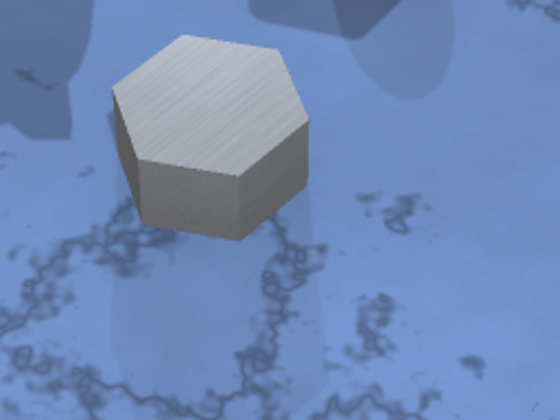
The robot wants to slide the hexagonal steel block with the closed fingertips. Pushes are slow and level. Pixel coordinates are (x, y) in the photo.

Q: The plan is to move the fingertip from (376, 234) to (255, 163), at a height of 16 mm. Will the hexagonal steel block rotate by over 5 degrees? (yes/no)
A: no
